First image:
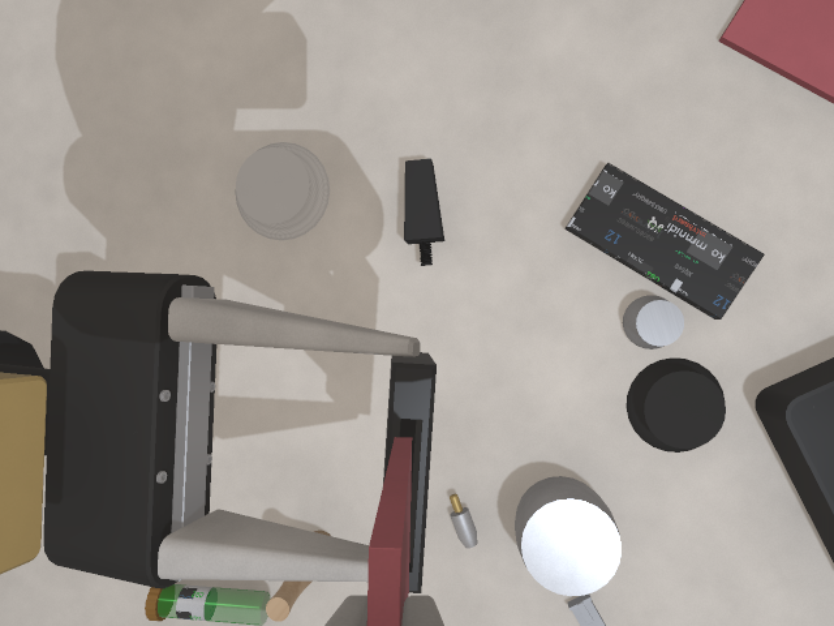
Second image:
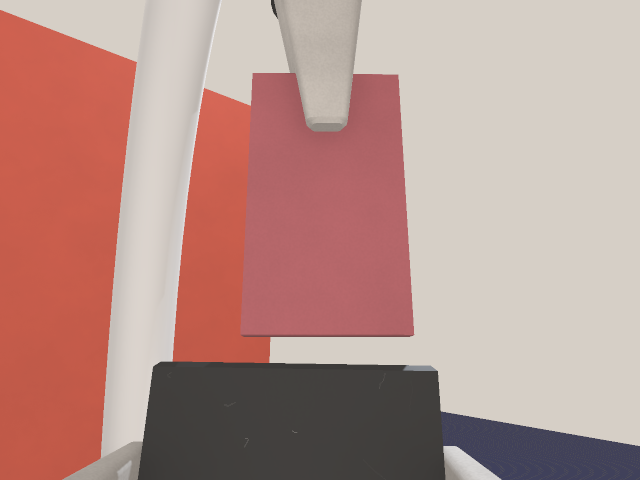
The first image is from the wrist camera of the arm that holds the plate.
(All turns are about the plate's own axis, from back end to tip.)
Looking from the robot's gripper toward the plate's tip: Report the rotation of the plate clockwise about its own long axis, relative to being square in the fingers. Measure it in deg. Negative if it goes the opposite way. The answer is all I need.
2
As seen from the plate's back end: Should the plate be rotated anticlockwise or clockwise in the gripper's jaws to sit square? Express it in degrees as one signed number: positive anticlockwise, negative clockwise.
2
